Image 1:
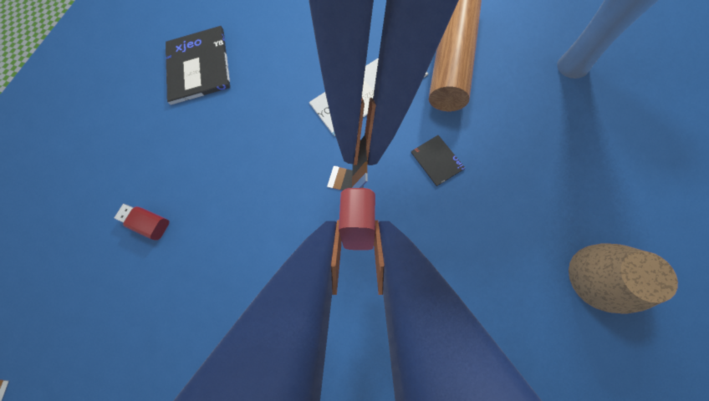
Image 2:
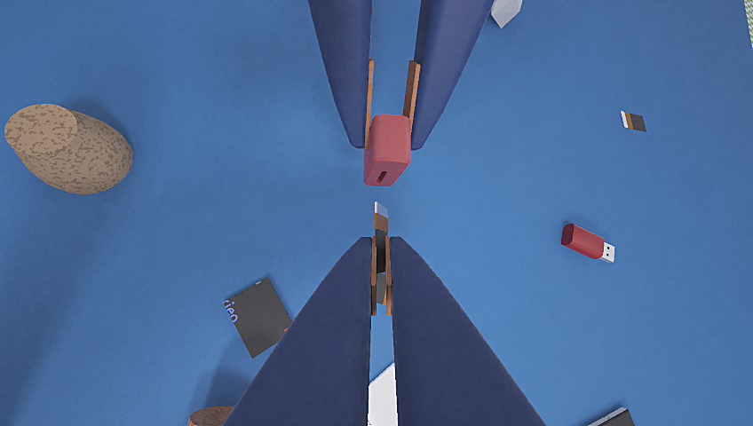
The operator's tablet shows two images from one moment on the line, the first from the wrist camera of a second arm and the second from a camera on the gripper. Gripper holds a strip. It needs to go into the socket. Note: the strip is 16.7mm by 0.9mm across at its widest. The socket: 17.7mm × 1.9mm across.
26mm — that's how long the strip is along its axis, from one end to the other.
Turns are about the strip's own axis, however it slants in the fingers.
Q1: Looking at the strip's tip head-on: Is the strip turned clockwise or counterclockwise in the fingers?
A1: clockwise
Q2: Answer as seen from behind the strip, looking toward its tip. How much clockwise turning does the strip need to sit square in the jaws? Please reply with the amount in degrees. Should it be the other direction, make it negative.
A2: +15
